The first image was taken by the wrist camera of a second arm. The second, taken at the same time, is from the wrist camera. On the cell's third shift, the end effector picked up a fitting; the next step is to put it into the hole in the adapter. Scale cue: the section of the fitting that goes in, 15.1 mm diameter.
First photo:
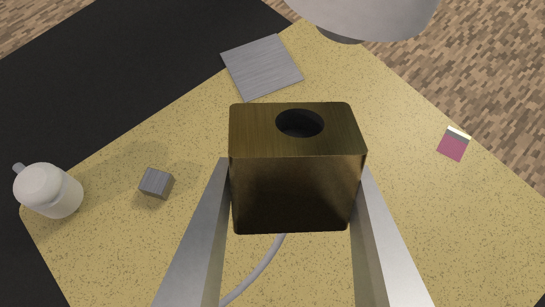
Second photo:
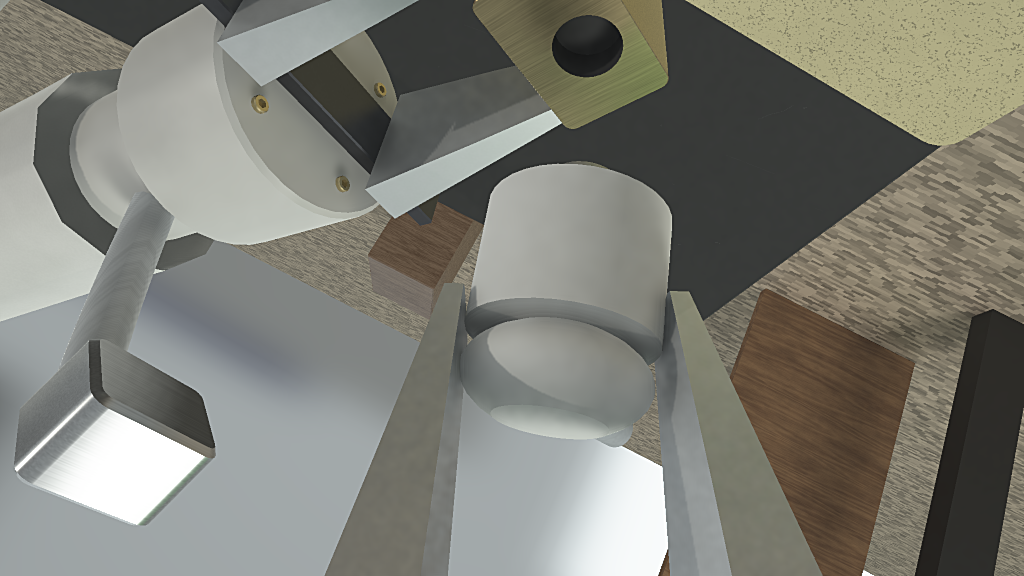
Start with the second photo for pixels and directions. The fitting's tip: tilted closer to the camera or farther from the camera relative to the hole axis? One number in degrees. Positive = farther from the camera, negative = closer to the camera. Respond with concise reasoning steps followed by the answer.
If it were straight, the fitting would be seen about 45° from end-on
It's seen about 56° from end-on
Its tail end leans 56 - 45 = 11° farther from the camera, so its tip points closer to the camera
Final answer: -11
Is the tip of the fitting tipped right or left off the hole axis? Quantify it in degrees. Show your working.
Tip at (584, 181)
50 mm back along its center line: (550, 416)
If it were straight, that would be at (579, 398)
The difference has a component of 29.7 px left
At about 5.86 px/mm, that's 29.7 / 5.86 = 5.1 mm
Its tail end leans asin(5.1 / 50) = 6° that way, so its tip points right
Final answer: right, 6°
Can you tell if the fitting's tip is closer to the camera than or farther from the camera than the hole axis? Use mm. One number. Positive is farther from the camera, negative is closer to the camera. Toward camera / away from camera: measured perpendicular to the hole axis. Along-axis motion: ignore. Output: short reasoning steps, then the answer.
The second photo: tip at (584, 181), hole at (587, 47)
The first photo: tip at (342, 27), hole at (299, 122)
Let g be the gap along the axis, d the offset away from the second photo's camera, and s the offset to the right in the second photo
s ≈ -0.1 mm
In the second photo it looks 26.3 mm out along the axis: 0.56 g + 0.83 d = 26.3
In the first photo it looks 25.0 mm out along the axis: 0.81 g - 0.21 d + 0.55 s = 25.0
Solving: g = 33.3 mm, d = 9.2 mm
Final answer: +9.2
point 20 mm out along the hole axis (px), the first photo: (305, 66)
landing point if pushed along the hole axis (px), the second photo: (586, 81)
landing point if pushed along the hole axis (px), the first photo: (325, 131)
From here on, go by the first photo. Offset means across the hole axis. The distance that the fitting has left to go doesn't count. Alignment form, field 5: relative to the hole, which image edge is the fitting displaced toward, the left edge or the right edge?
Right edge
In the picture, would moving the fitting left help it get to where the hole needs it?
Yes
